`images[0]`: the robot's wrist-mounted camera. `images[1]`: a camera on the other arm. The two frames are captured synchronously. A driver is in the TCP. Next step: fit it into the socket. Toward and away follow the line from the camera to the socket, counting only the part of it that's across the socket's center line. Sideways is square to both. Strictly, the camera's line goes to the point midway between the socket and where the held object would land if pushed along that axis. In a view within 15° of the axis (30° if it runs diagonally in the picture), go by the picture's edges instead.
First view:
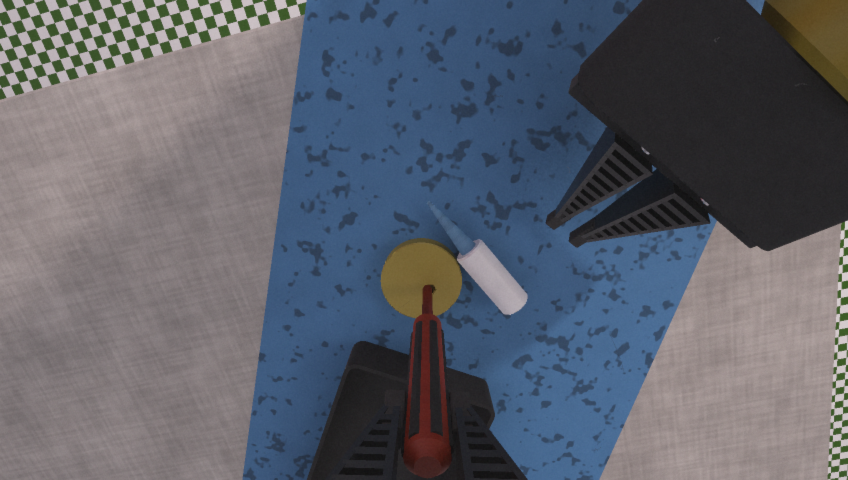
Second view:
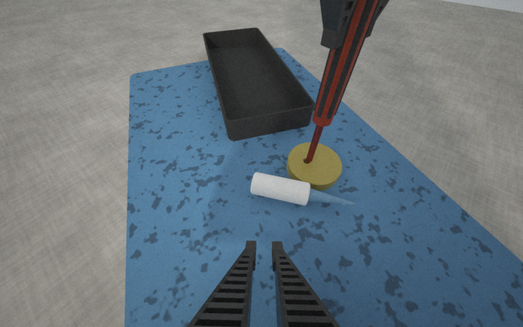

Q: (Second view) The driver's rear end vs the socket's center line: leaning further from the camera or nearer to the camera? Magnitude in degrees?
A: 0.0°
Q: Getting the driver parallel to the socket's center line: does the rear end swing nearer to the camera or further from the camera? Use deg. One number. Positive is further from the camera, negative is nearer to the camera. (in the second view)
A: 0.0
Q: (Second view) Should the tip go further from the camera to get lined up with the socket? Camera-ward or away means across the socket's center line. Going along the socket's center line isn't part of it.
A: no
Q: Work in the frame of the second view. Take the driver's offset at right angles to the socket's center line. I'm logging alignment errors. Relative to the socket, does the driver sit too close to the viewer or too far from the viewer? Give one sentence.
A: It sits too far from the viewer.
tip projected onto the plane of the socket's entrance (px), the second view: (308, 160)
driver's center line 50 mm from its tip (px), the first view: (427, 330)
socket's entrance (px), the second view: (306, 160)
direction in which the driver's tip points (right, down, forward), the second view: [0.00, 0.60, 0.80]
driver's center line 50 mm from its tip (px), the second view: (323, 115)
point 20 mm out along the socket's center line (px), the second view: (311, 145)
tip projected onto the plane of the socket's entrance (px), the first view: (427, 288)
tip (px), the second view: (308, 160)
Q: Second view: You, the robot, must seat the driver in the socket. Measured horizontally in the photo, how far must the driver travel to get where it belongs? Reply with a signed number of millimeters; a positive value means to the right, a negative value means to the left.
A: -1.6 mm
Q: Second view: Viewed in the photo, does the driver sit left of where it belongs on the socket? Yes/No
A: No
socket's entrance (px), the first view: (430, 289)
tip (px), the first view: (427, 288)
